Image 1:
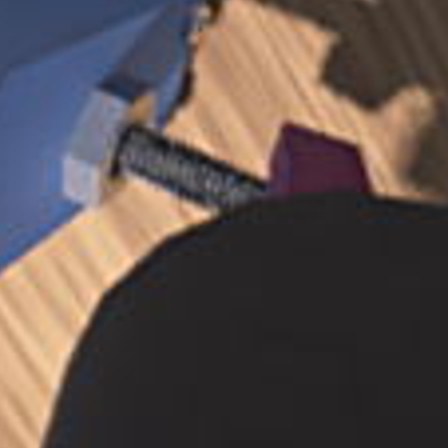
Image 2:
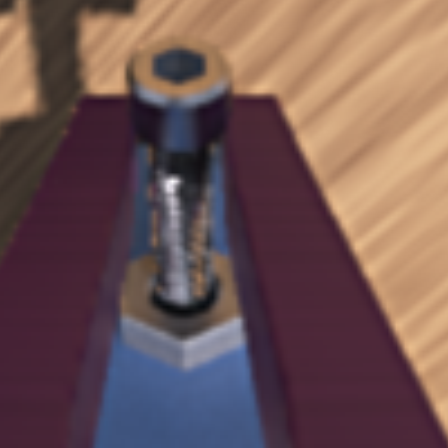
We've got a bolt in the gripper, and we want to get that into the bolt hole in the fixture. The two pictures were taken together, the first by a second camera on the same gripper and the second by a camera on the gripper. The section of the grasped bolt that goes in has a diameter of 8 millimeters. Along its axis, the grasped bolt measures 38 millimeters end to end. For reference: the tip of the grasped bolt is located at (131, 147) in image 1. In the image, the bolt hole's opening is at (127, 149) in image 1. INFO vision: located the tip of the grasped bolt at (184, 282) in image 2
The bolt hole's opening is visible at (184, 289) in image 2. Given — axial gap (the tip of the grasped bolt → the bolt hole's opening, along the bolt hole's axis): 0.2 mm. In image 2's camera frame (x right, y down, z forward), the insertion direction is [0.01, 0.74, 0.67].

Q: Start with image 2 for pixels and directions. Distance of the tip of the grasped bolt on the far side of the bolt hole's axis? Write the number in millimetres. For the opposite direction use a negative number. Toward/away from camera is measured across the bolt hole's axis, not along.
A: 0.9
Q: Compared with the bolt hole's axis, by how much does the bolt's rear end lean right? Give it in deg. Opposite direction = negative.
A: -0.6
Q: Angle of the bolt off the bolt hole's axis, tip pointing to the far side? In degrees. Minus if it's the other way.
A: 1.0
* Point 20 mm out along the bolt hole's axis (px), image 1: (255, 207)
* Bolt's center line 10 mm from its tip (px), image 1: (193, 176)
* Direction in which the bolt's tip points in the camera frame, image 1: [-0.90, -0.40, 0.15]
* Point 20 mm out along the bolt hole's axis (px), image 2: (183, 182)
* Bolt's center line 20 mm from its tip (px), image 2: (181, 177)
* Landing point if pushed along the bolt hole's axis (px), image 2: (184, 284)
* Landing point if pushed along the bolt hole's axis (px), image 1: (130, 147)
